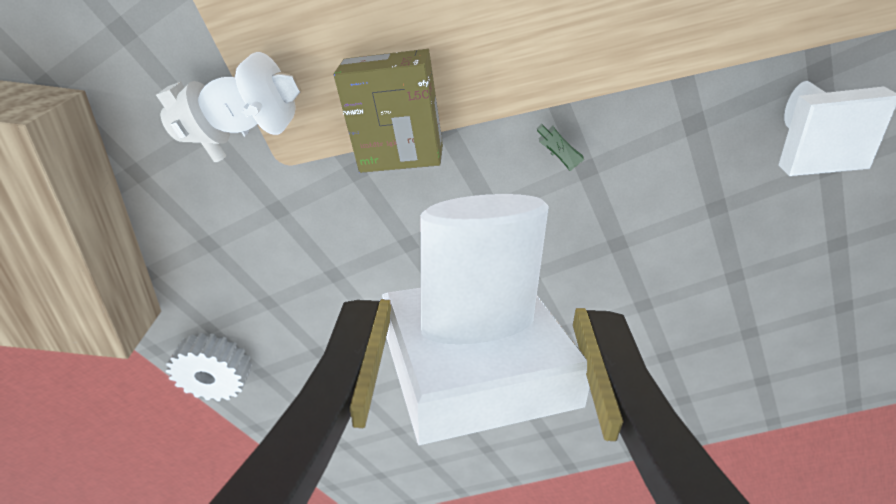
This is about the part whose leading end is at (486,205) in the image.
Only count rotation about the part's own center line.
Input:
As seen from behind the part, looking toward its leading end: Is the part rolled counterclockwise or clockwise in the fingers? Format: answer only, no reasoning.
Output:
Clockwise
